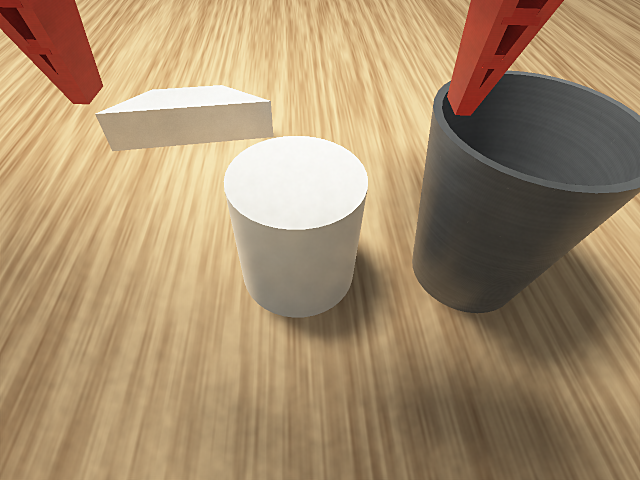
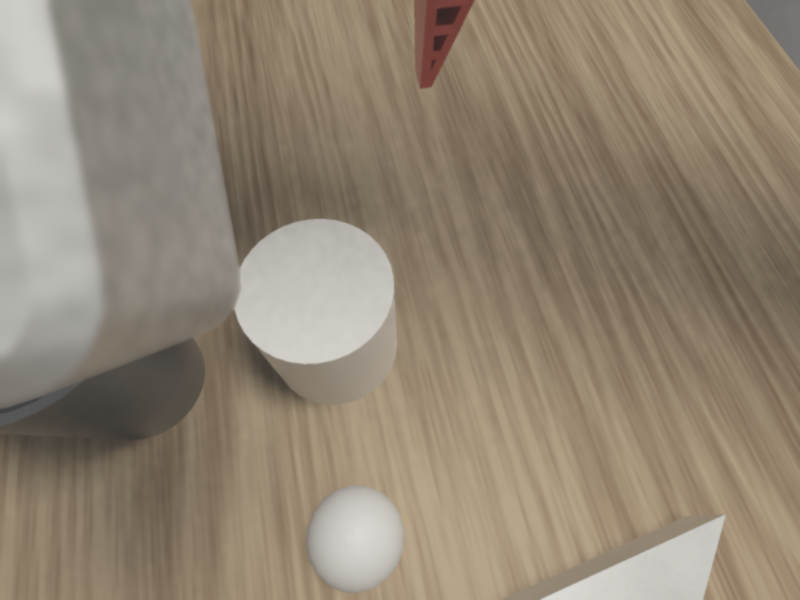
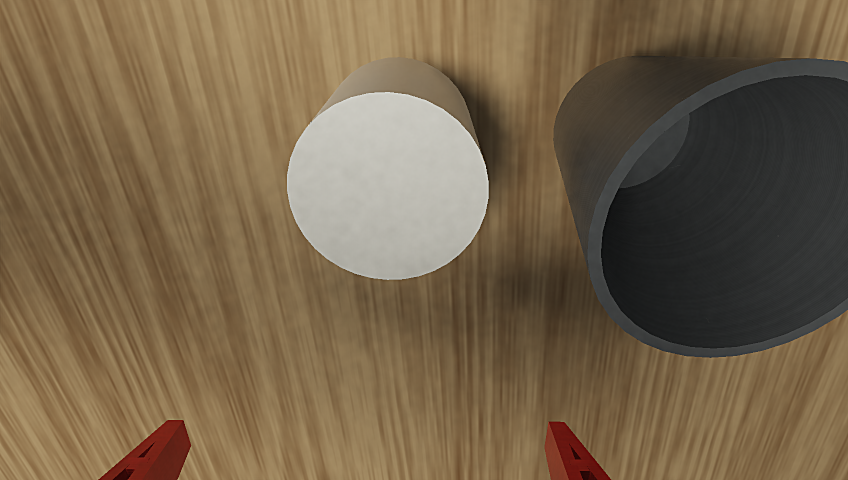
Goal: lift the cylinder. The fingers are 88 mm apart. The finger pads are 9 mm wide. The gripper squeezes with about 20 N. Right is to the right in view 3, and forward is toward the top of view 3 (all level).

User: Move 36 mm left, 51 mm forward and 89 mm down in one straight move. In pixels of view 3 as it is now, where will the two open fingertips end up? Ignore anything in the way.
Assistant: (158, 130) and (406, 130)

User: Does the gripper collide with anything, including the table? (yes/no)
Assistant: yes
